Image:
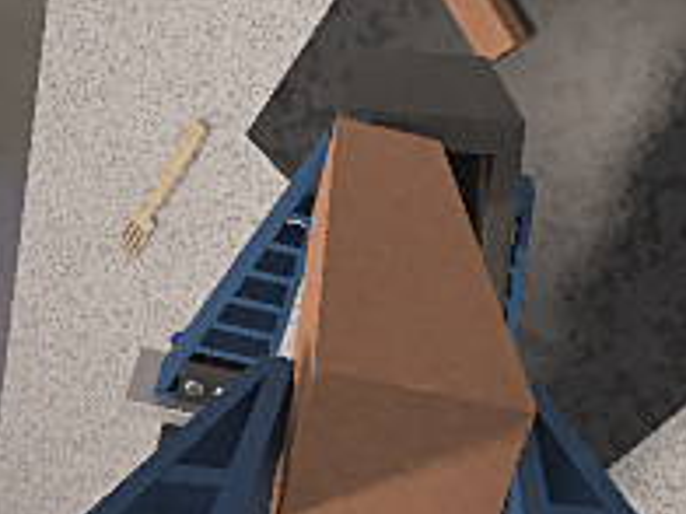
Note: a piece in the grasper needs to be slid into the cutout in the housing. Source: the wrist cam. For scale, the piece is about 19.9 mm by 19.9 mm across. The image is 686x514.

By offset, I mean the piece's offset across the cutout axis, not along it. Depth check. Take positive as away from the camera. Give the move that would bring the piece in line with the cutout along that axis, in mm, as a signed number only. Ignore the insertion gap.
+6

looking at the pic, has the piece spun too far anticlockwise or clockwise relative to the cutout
clockwise

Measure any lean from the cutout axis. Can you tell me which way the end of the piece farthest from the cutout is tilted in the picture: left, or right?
Right

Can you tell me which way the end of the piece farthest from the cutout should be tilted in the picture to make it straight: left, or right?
Left

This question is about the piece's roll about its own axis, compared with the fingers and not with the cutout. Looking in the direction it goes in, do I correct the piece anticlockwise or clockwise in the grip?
anticlockwise

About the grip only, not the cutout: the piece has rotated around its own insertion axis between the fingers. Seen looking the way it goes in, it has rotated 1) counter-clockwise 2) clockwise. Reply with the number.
2

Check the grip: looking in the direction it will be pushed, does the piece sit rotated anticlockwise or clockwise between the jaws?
It sits rotated clockwise between the jaws.

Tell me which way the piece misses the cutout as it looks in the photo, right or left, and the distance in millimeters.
Left, 11 millimeters

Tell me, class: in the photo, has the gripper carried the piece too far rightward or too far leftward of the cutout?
It has carried it too far leftward.
